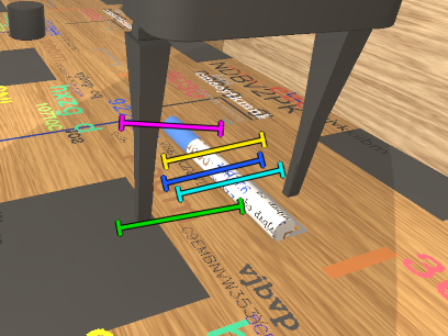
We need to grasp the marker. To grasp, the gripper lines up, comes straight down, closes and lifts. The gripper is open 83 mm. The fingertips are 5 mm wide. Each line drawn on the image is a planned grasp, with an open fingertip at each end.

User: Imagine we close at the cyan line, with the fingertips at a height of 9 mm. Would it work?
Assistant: Yes.
